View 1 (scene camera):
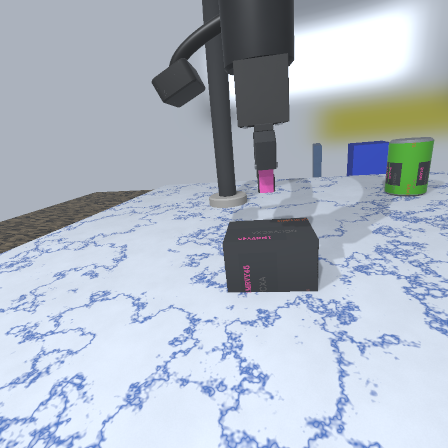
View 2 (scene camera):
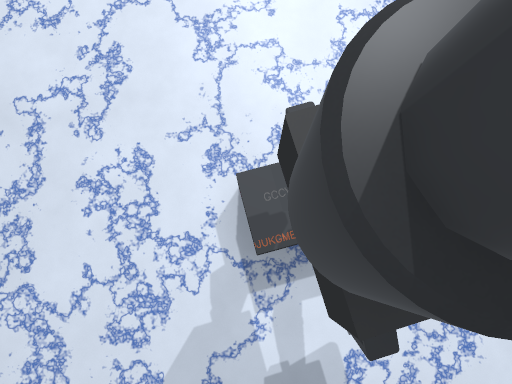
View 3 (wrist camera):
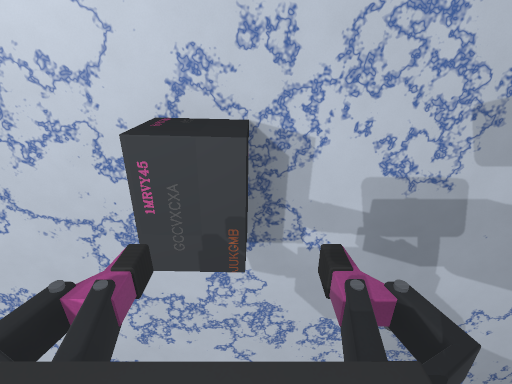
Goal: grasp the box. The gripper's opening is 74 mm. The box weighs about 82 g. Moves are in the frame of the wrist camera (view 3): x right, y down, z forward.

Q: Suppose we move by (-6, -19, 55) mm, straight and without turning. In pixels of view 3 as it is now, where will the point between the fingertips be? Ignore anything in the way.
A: (232, 208)

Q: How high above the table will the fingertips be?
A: 41 mm

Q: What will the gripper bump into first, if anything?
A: The box
